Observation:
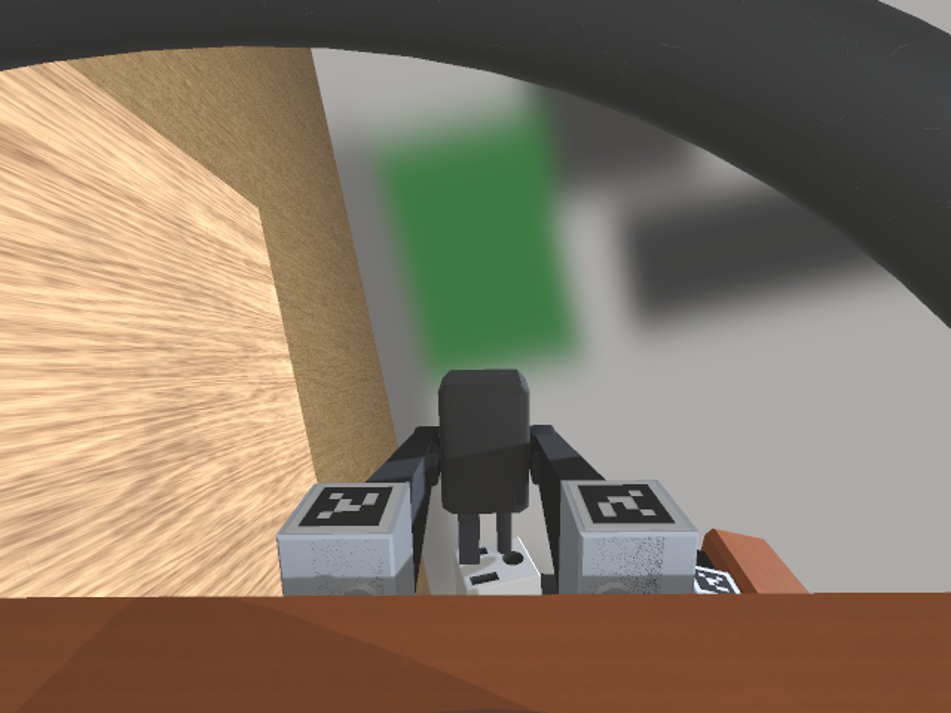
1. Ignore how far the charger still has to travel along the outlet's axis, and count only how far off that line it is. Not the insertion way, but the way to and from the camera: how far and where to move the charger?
4 mm closer to the camera

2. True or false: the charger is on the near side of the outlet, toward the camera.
False

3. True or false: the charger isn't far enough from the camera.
False

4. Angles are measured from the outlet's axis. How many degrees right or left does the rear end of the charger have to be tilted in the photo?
2.2° left.

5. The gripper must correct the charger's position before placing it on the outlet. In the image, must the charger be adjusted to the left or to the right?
To the right

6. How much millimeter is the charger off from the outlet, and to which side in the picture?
3 mm to the left

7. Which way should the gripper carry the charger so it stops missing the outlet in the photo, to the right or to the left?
It should carry it to the right.

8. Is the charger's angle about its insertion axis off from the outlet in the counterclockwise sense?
No.

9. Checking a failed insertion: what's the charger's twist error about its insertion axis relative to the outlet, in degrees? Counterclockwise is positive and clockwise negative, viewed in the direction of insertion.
-14.3°

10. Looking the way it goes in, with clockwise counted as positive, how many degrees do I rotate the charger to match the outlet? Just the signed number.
-14.3
